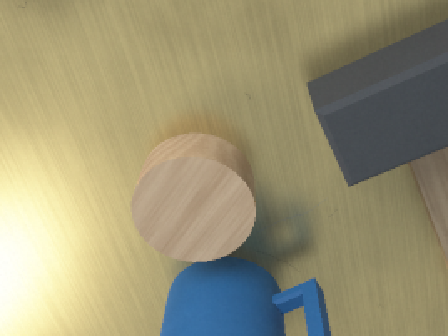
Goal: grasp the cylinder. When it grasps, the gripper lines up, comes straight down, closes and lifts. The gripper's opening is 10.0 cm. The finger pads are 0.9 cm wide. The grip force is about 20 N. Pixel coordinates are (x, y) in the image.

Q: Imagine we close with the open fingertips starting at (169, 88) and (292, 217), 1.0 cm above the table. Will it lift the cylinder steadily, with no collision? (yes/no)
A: no
